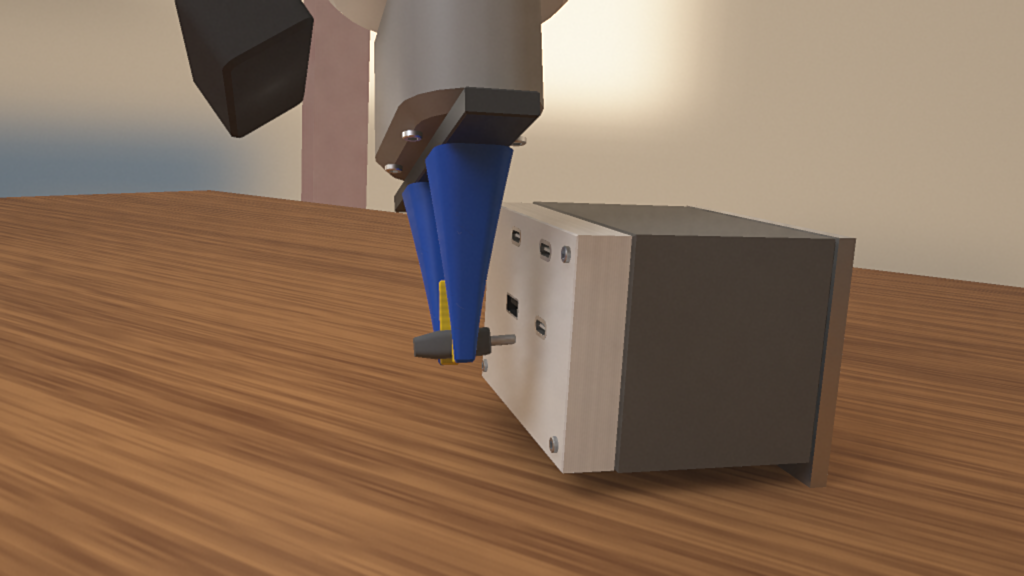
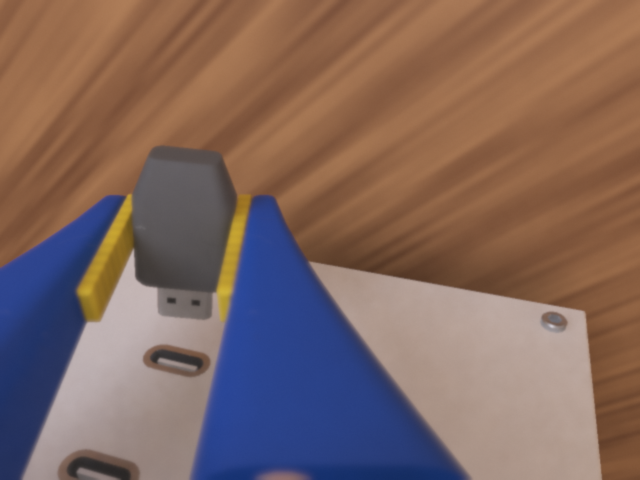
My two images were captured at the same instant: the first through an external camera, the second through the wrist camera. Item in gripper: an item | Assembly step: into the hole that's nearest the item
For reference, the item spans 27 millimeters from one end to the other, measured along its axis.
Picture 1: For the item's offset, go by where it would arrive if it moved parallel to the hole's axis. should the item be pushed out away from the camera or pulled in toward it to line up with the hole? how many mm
pulled in toward the camera, 1.5 mm

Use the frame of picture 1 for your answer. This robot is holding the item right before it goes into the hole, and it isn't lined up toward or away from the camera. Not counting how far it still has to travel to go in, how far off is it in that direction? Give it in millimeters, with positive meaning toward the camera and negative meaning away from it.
-1.5 mm

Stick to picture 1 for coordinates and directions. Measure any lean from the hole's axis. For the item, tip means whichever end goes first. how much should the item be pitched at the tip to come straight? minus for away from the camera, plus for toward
-6.5°

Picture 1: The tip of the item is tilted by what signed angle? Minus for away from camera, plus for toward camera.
+6.5°

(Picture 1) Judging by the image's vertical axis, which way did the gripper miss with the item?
Down

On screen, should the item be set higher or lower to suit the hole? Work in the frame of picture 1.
higher

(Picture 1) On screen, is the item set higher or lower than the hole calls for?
lower

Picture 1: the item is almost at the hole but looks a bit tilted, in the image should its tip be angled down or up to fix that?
its tip should be angled down.

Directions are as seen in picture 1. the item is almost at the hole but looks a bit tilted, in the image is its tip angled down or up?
its tip is angled up.
